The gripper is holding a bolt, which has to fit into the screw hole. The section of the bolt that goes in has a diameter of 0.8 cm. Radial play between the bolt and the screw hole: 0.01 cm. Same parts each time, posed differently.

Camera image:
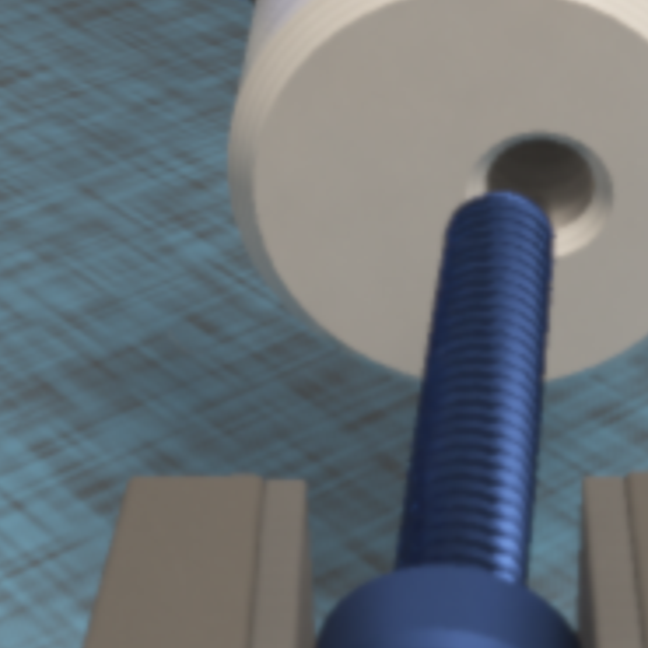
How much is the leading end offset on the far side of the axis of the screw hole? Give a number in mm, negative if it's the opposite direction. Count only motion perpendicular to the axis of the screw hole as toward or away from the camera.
-3.2
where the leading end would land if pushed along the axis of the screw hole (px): (501, 158)

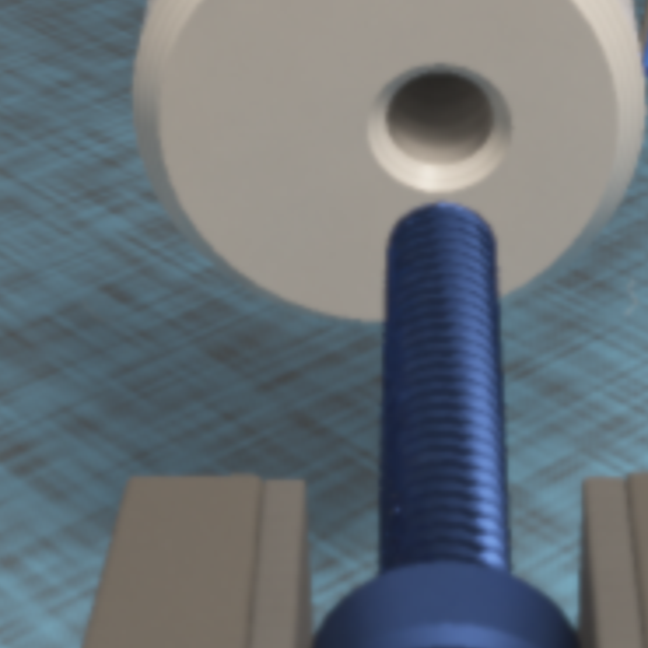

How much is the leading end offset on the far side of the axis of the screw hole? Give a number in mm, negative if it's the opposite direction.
0.0
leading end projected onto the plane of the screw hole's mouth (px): (439, 128)

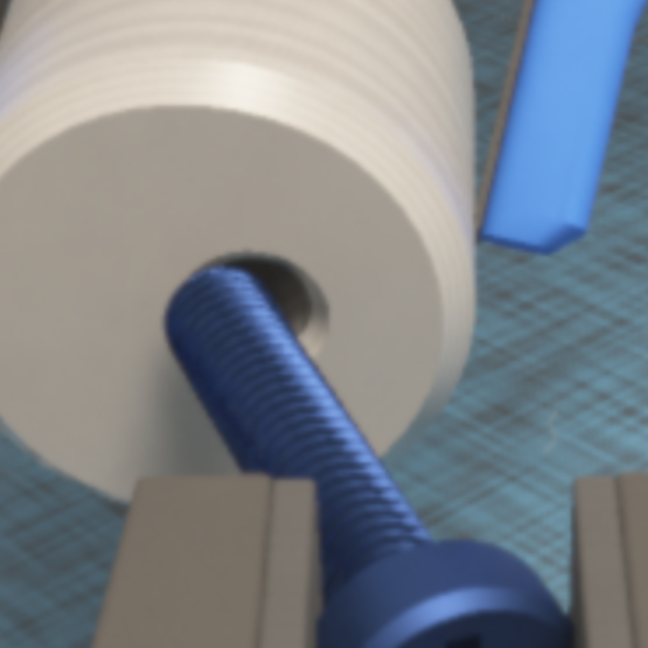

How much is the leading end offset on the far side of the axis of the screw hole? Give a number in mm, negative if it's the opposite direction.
-0.6
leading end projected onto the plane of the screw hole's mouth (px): (217, 304)

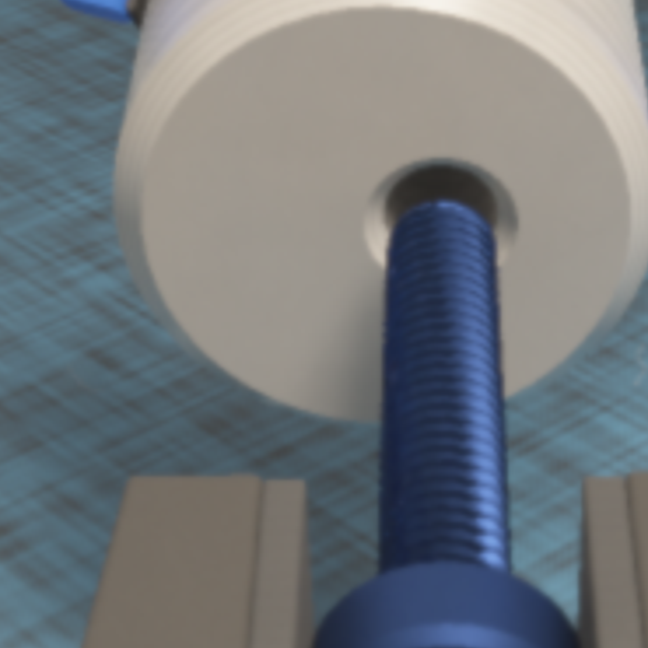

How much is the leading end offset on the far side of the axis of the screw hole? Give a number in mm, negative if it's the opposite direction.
0.0
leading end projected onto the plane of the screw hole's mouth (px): (440, 224)

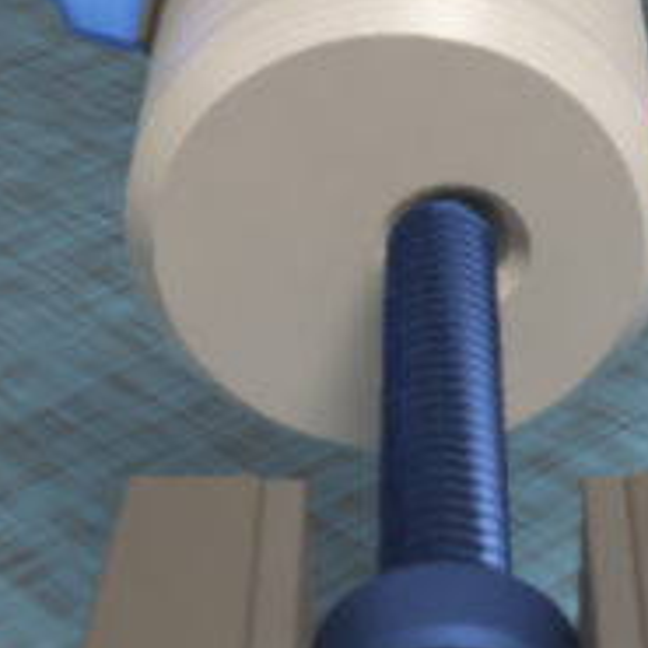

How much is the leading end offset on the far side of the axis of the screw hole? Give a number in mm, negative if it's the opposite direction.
-1.2
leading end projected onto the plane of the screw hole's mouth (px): (440, 237)
